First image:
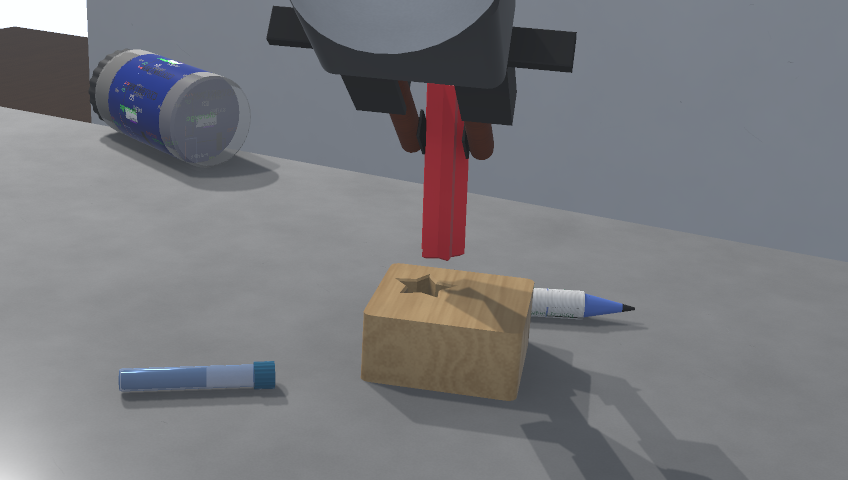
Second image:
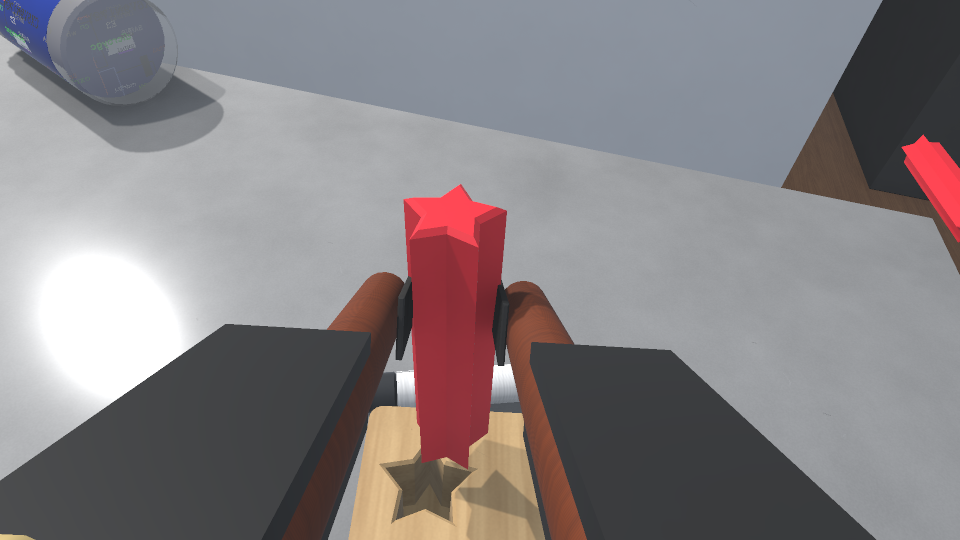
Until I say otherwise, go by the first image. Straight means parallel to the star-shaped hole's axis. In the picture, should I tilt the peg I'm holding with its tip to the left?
Yes
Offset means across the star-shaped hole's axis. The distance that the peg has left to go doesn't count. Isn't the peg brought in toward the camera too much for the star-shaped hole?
No
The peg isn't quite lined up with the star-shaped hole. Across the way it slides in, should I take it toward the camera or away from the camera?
toward
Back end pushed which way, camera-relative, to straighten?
Toward the camera.
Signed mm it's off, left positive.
-7 mm
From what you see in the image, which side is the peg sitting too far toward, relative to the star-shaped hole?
The right
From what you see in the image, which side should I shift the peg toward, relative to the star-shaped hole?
The left
